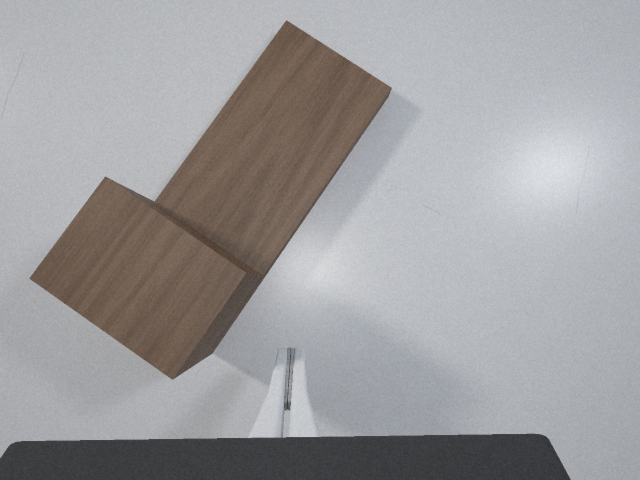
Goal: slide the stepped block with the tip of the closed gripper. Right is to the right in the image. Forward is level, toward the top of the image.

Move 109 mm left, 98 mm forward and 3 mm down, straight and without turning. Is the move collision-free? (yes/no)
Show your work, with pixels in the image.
Path of the gripper's tip: [291, 351] to [24, 103]
Height above the table: 30 mm to 27 mm
After 24 mm, a finger hits the stepped block at [232, 306].
Answer: no

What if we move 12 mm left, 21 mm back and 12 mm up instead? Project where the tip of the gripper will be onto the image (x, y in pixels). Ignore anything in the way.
[253, 418]

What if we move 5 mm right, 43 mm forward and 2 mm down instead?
[304, 237]

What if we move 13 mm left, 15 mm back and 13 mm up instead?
[249, 400]
